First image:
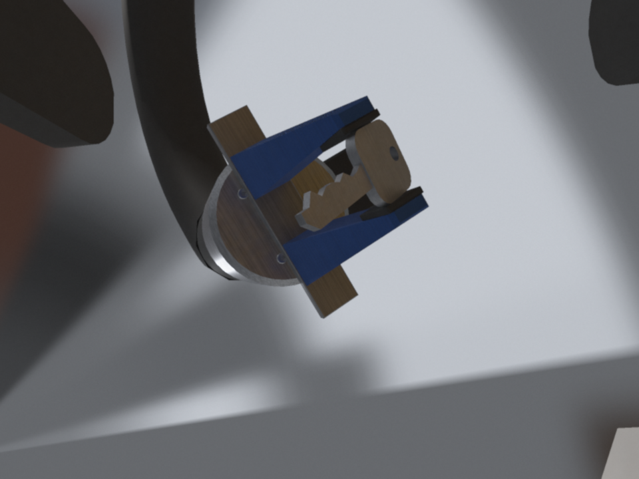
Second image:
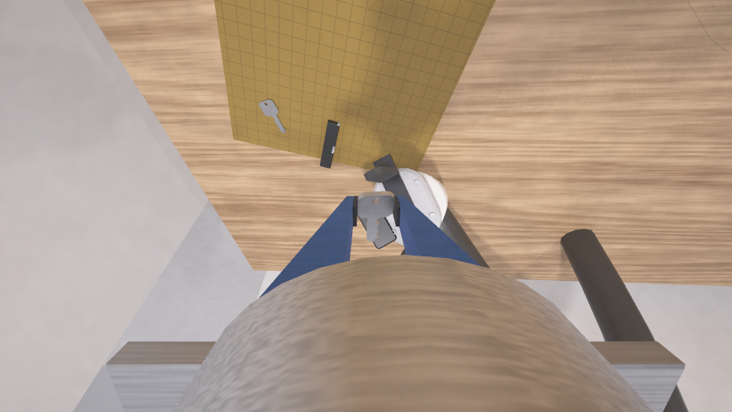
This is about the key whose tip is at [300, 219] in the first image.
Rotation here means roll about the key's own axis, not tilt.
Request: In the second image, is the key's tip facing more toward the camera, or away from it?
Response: Away
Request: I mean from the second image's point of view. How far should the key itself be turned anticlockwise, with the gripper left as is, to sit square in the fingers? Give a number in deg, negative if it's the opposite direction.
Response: -5
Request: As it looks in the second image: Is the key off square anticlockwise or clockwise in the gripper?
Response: Anticlockwise
